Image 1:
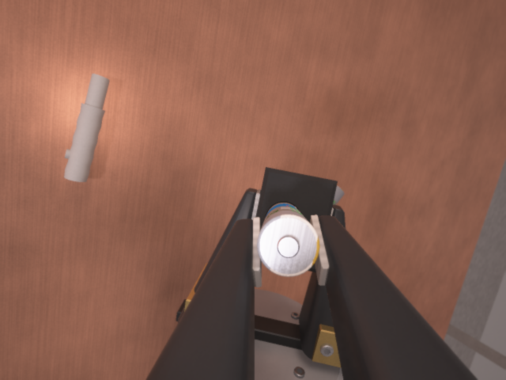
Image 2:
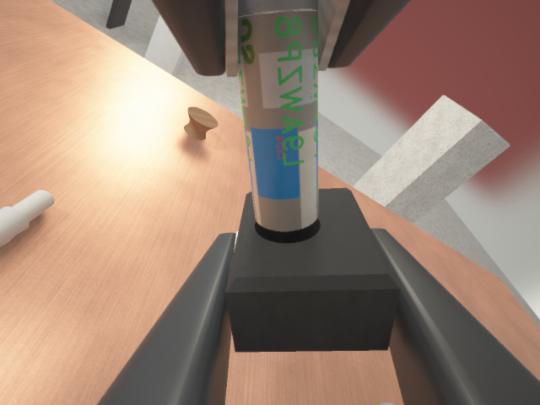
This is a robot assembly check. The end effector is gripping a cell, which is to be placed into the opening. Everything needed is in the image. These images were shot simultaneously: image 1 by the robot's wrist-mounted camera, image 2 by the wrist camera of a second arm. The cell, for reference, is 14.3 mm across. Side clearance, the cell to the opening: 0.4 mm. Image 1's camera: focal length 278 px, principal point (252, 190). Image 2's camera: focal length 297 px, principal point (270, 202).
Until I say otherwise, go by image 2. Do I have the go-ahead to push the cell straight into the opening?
Yes. It's lined up and straight, so slide it straight in.
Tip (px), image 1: (283, 220)
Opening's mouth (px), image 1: (283, 219)
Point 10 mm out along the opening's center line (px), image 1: (284, 222)
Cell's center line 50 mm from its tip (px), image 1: (288, 246)
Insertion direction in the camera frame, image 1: [0.06, -0.01, 1.00]
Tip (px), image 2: (286, 215)
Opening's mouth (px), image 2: (287, 224)
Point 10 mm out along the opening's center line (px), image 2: (286, 184)
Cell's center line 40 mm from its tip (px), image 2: (273, 5)
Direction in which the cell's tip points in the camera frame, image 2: [0.08, 0.88, 0.47]
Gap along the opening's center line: 2.4 mm
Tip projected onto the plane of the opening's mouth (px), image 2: (286, 224)
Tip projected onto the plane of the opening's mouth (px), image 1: (283, 219)
